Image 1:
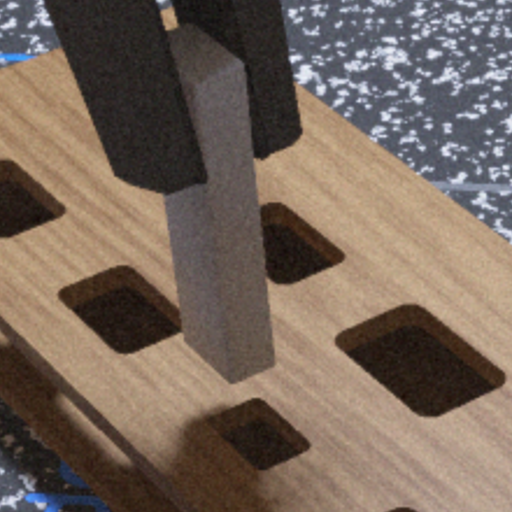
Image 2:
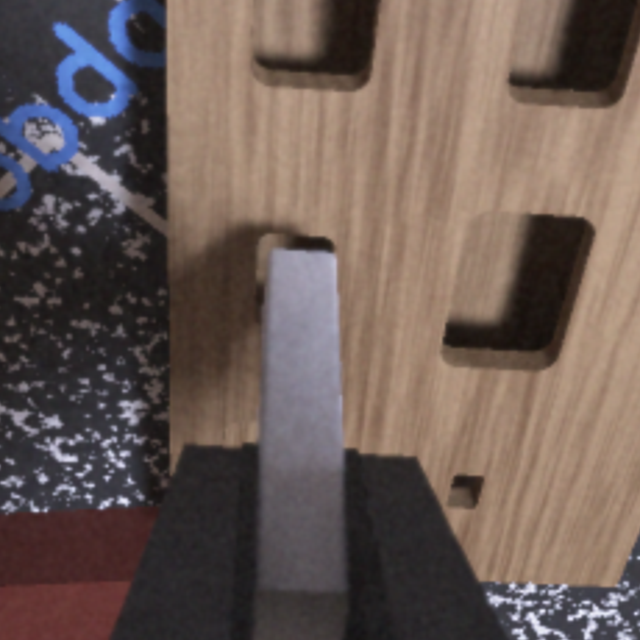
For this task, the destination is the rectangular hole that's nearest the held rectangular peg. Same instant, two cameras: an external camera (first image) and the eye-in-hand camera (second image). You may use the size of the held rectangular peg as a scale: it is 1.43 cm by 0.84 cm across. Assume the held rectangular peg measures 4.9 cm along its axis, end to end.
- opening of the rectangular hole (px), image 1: (259, 433)
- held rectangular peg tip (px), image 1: (229, 352)
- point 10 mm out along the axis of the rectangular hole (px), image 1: (253, 381)
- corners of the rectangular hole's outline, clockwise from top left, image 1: (203, 420), (258, 394), (316, 447), (260, 473)
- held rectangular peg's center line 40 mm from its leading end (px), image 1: (200, 115)
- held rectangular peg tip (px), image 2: (297, 296)
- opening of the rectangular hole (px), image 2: (293, 283)
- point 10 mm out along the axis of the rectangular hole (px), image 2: (292, 330)
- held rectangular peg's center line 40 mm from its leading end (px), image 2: (296, 555)
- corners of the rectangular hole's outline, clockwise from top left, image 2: (258, 232), (336, 237), (325, 330), (253, 326)
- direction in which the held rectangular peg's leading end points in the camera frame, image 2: [-0.01, -0.63, 0.78]
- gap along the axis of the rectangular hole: 11.4 mm
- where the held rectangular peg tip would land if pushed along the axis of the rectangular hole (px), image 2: (298, 244)
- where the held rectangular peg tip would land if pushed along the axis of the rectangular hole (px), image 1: (237, 411)

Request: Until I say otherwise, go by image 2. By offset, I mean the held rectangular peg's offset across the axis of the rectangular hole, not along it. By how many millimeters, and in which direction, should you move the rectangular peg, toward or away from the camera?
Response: 6.7 mm away from the camera

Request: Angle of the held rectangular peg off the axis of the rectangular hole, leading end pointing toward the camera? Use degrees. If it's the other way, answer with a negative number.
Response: 0

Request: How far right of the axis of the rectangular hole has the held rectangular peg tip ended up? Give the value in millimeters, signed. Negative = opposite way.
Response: 0.6

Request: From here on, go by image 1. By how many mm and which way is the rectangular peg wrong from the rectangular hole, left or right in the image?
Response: 3.0 mm left
